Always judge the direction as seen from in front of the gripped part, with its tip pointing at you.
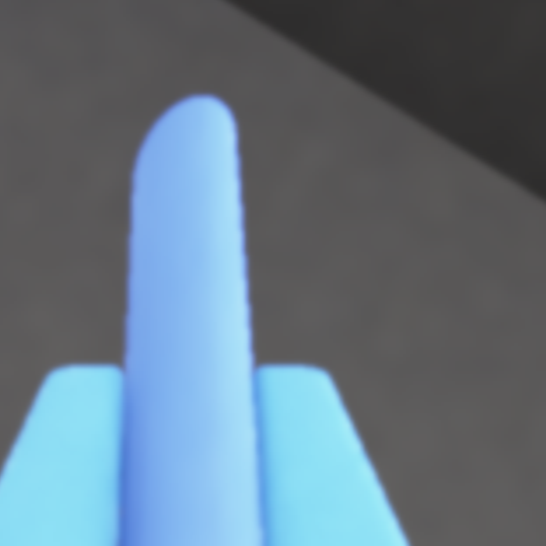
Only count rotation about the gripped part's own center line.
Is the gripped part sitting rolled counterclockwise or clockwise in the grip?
Counterclockwise
